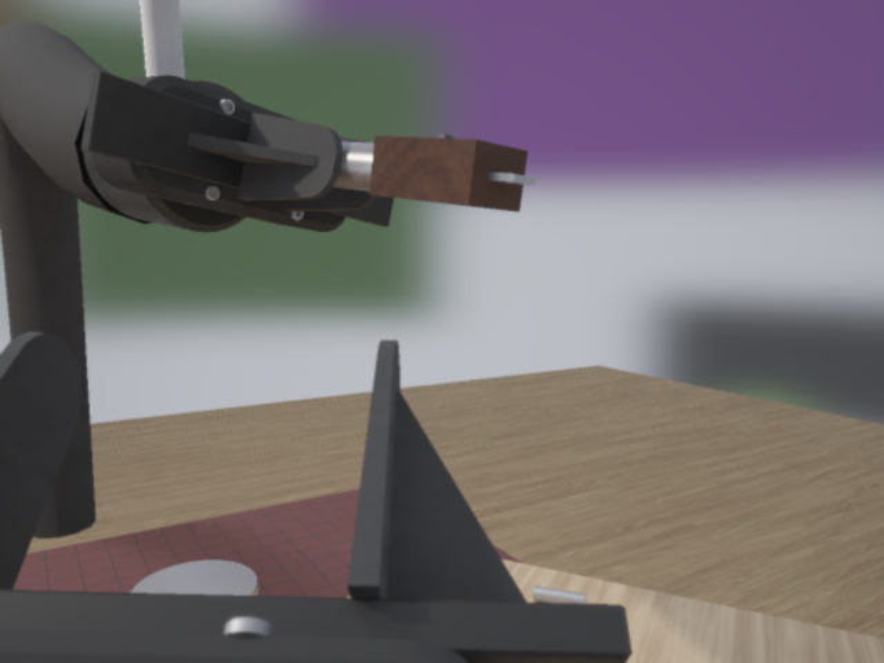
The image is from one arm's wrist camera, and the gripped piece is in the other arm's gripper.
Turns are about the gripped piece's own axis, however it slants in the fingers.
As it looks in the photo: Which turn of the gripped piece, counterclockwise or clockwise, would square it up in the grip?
clockwise
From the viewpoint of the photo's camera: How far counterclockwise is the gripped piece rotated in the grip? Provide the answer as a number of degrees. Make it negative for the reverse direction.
8
